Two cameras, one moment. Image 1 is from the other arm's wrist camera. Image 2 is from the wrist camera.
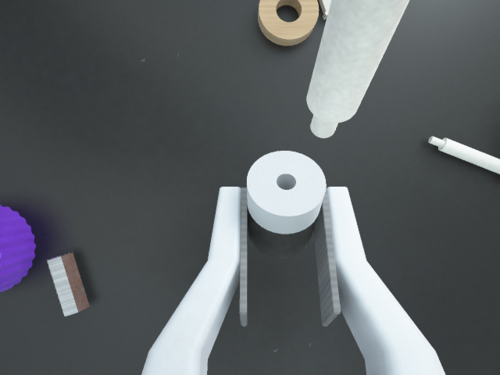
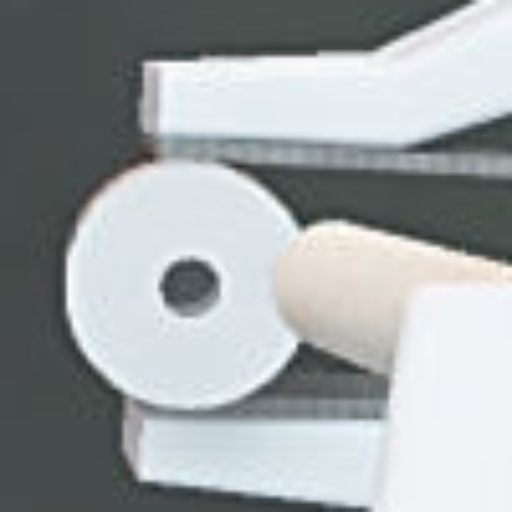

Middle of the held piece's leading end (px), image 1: [322, 127]
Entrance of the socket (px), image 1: [286, 181]
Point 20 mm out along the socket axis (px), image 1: [294, 119]
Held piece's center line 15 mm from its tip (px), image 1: [345, 65]
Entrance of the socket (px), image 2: [190, 287]
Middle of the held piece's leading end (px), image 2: [300, 273]
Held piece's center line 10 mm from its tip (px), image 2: [344, 288]
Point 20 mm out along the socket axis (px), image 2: [205, 322]
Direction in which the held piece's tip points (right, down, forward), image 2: [-0.37, -0.09, 0.93]
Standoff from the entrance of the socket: 23.9 mm
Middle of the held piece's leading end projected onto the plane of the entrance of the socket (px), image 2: [270, 238]
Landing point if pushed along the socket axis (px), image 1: [305, 202]
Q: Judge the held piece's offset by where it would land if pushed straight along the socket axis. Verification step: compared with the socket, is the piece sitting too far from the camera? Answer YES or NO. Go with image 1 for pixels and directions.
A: NO
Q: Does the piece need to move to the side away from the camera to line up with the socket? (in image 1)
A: Yes
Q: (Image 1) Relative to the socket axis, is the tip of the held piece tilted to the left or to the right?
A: Left
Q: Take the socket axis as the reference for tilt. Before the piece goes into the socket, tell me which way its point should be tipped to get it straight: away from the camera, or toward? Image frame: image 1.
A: Toward
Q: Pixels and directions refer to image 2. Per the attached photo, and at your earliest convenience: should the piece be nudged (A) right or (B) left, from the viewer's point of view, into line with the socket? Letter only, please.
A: B
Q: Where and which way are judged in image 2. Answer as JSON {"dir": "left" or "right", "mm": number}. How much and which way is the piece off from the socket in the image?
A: {"dir": "right", "mm": 5.8}
